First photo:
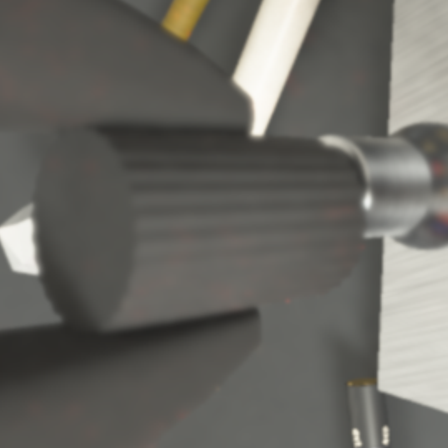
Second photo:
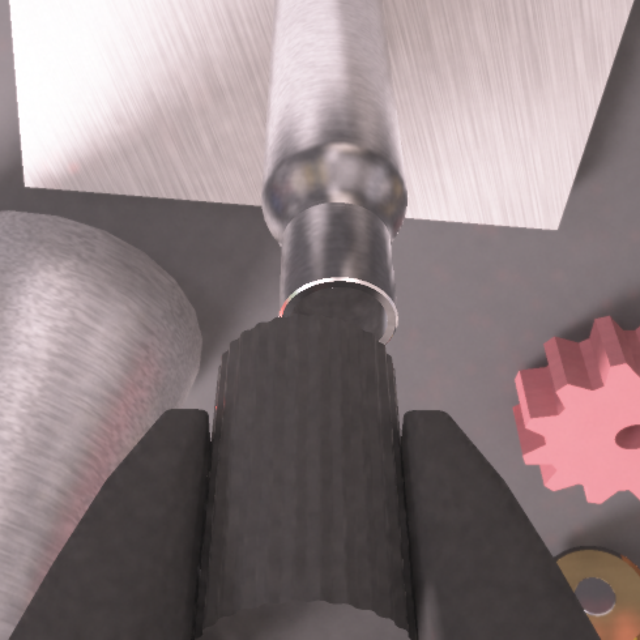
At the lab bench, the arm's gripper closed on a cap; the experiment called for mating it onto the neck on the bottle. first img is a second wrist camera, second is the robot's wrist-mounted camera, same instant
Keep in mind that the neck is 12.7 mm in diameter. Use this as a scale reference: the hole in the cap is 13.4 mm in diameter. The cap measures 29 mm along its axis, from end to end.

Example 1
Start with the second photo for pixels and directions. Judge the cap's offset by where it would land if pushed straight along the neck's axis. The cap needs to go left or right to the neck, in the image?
Right

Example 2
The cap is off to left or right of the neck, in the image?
Left

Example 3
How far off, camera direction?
2 mm too far from the camera.

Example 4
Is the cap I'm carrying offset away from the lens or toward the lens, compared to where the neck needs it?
It's offset away from the lens.
